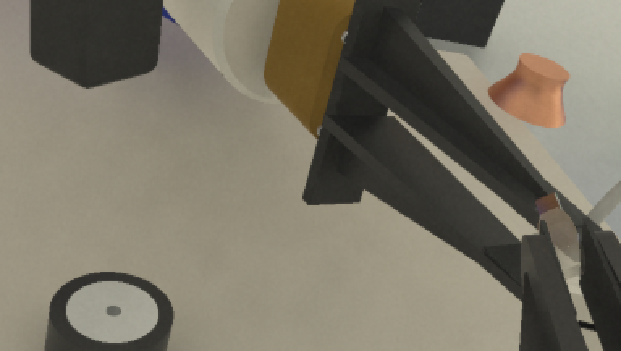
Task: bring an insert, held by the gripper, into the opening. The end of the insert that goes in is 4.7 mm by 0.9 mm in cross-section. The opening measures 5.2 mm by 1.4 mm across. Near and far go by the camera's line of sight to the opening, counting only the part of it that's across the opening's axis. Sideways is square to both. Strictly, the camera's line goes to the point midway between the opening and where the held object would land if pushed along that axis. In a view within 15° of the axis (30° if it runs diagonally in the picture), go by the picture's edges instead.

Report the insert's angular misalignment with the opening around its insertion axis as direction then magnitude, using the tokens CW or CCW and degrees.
CCW 41.6
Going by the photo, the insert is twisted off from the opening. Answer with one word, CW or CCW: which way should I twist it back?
CW
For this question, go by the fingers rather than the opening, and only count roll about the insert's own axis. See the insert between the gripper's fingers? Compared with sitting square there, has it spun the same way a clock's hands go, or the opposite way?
It has spun the opposite way to a clock's hands, by 22.1°.
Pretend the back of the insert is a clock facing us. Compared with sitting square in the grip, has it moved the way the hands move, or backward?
It has moved backward, 22.1°.
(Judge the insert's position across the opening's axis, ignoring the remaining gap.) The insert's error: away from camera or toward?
Toward the camera.
